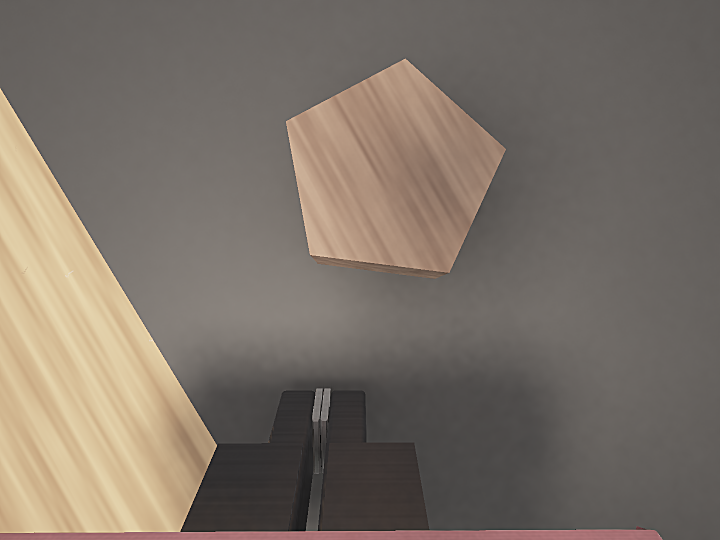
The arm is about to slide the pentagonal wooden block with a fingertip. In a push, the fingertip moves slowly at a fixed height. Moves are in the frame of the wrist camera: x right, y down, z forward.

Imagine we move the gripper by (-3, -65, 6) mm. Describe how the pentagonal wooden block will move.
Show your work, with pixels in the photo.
The push goes from (324, 413) to (315, 192).
In the photo, it goes mostly up.
The center of mass is at (388, 182). Projected to the push's height, it's at (387, 186).
The push's line passes left of the center of mass.
Pushing up, left of the center of mass, turns it clockwise.
Answer: It slides, and turns clockwise by about 30° (seen from above).

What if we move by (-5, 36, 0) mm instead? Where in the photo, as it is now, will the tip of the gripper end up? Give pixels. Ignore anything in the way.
(306, 536)
